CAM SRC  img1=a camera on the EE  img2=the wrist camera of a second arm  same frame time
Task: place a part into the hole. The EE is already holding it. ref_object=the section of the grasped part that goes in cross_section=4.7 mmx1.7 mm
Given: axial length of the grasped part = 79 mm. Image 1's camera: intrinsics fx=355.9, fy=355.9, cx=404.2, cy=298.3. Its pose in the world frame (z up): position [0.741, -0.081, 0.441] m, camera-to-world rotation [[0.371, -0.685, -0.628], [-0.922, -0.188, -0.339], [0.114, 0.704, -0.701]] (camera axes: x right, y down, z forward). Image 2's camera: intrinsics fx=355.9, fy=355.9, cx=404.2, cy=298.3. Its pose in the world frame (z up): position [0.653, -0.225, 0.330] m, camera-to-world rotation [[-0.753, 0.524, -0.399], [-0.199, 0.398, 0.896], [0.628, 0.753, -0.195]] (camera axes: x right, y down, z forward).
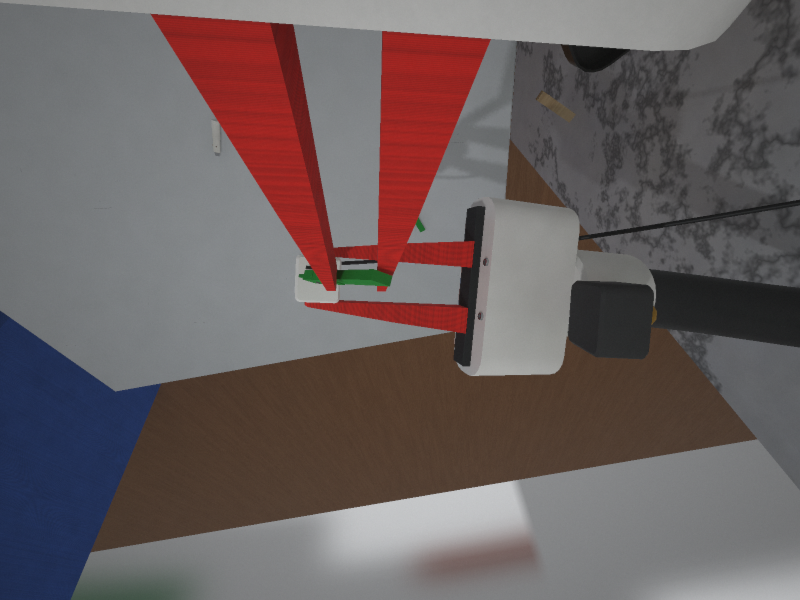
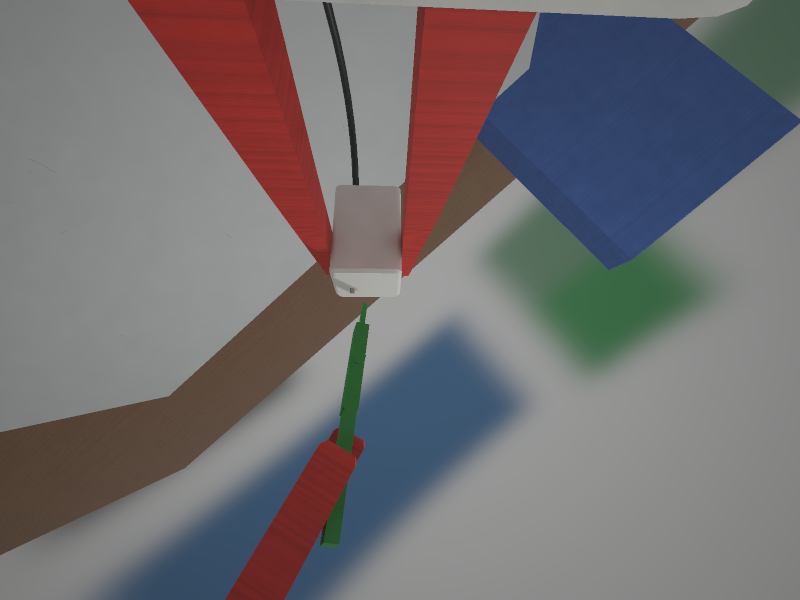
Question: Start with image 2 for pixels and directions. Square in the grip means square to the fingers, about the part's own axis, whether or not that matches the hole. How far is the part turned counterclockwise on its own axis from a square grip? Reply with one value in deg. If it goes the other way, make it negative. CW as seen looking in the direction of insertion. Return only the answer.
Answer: -16
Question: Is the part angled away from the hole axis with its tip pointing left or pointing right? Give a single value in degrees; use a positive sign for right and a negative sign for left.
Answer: 5
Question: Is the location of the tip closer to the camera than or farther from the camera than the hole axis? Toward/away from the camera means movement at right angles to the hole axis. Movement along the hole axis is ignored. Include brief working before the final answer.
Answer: Tip at (364, 306), hole at (351, 290)
Gap along the axis ≈ 5.2 mm
Pushed straight in, it lands at (364, 294)
Its miss has a component of 3.5 px farther from the camera
Scale that way ≈ 0.99 px/mm
Offset = 3.5 / 0.99 = 3.5 mm
Final answer: Farther
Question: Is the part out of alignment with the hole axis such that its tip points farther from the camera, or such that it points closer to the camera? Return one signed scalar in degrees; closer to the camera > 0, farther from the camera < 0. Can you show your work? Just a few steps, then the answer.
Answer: If it were straight, the part would be seen about 69° from end-on
It's seen about 51° from end-on
Its tail end leans 69 - 51 = 18° closer to the camera, so its tip points farther from the camera
Final answer: -18
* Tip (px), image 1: (302, 276)
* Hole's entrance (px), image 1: (310, 267)
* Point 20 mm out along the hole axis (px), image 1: (312, 269)
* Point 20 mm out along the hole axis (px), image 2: (349, 339)
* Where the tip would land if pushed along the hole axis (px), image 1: (302, 276)
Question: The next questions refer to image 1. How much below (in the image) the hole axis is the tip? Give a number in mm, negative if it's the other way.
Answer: 4.5
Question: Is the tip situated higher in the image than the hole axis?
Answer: No
